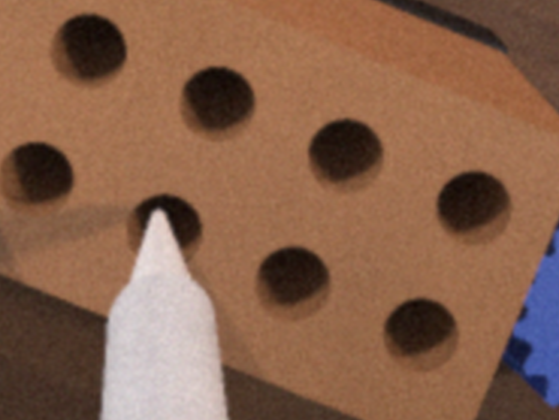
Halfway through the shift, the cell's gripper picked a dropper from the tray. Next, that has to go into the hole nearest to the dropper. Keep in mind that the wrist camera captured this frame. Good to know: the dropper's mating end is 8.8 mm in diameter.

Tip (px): (158, 217)
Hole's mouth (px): (164, 231)
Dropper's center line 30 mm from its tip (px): (162, 368)
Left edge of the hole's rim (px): (127, 225)
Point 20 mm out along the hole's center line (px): (149, 324)
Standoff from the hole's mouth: 2.5 mm
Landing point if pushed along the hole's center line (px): (159, 207)
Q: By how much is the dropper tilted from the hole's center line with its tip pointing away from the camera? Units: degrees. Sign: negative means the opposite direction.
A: 1
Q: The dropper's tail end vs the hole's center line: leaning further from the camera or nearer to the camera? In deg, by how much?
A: Nearer, 1°
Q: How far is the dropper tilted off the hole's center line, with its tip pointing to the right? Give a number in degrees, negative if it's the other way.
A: -6
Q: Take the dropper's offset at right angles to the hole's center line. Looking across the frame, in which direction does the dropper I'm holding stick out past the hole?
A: To the left.
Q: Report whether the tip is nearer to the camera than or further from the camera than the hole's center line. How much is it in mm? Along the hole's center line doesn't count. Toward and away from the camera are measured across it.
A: Nearer, 3.0 mm
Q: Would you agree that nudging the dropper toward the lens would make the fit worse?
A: Yes
